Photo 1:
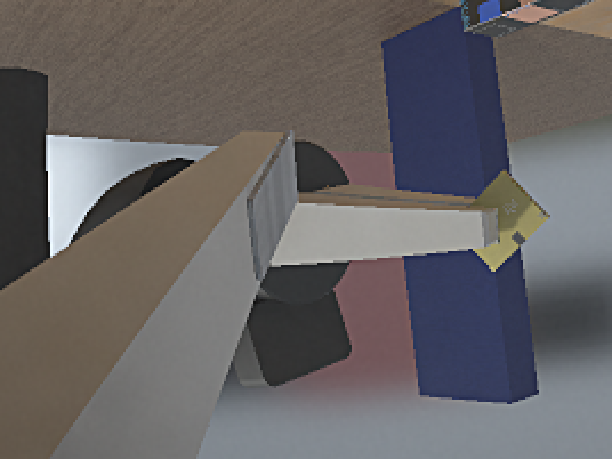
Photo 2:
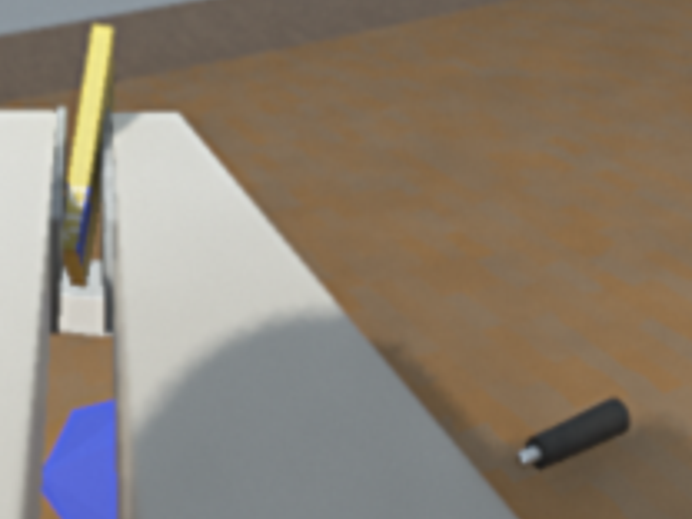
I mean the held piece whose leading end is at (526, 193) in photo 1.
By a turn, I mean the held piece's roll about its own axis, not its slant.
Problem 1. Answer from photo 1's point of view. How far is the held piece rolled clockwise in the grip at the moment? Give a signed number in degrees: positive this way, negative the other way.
-8
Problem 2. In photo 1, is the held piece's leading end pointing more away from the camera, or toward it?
toward
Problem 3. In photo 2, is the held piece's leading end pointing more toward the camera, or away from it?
away
